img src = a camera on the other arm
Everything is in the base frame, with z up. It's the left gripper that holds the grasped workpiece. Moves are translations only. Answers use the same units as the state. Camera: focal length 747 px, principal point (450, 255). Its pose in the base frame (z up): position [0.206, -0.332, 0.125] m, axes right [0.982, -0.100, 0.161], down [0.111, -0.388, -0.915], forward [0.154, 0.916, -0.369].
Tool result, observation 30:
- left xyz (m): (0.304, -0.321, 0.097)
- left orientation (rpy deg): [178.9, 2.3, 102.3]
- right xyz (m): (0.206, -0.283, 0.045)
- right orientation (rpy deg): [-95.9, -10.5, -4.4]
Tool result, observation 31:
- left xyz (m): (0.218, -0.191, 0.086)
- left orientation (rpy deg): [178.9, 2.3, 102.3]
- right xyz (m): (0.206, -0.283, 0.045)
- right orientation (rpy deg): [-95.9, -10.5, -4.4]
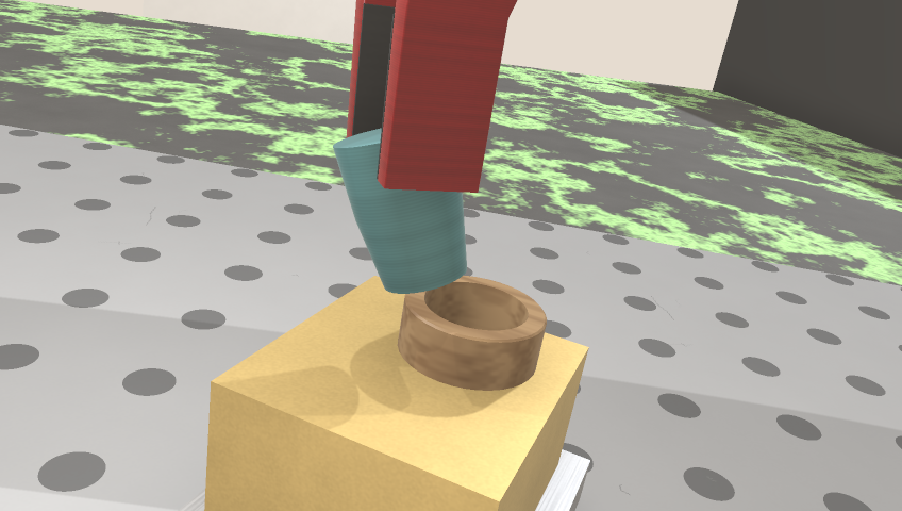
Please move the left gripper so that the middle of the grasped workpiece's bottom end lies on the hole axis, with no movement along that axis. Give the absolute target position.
(0.230, -0.187, 0.086)
